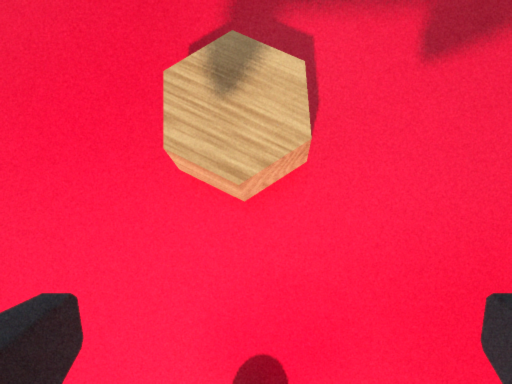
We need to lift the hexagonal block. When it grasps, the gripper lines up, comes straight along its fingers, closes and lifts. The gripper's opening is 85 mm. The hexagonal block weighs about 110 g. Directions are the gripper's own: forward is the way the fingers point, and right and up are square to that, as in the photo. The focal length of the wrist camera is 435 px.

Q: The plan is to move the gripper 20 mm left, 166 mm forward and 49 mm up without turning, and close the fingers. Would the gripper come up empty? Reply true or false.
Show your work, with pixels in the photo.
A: Open fingertips: (162, 72) and (316, 68)
Their height above the table: 32 mm
Way in: clear.
The fingers overlap it by 11 mm from their tips.
Width at the pads: 75 mm
Once gripped, the pads press on it head-on.
Weight: about 110 g
Center of mass: (238, 118)
The pads can hold that.
Answer: false
